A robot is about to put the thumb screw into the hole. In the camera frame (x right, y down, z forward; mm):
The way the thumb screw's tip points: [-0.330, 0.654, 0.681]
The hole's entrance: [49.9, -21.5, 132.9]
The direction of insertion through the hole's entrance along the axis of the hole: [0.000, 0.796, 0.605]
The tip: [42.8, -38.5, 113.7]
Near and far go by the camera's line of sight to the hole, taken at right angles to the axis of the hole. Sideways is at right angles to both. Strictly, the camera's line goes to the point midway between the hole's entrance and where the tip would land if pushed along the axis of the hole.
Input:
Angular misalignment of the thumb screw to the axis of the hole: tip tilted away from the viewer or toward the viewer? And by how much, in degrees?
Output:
away, 1°

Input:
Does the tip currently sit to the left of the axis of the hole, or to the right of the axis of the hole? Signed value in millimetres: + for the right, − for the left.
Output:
-4.7

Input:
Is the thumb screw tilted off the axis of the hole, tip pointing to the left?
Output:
yes

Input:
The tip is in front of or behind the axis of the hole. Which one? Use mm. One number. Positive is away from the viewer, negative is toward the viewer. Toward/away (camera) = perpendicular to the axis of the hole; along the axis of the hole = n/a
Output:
-7.3
